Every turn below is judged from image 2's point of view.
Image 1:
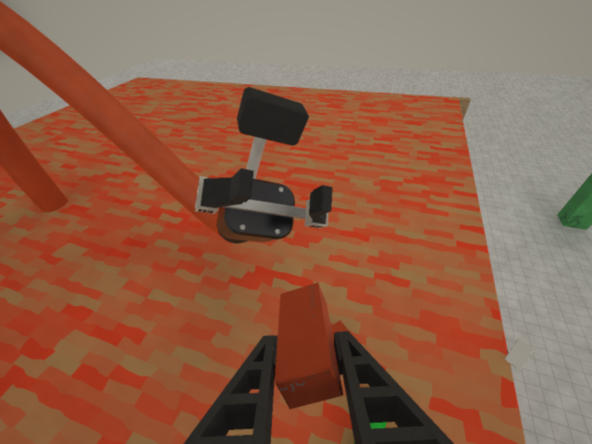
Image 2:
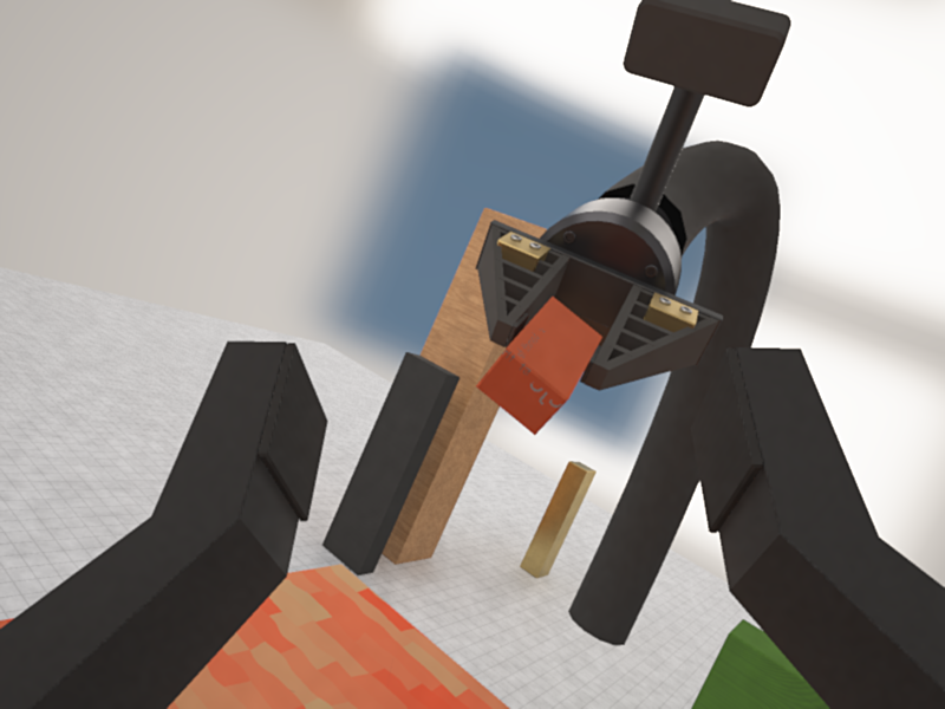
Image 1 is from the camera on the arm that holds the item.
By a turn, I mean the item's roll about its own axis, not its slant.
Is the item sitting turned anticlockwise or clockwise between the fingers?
clockwise
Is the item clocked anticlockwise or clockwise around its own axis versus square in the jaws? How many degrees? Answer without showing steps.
clockwise, 16 deg
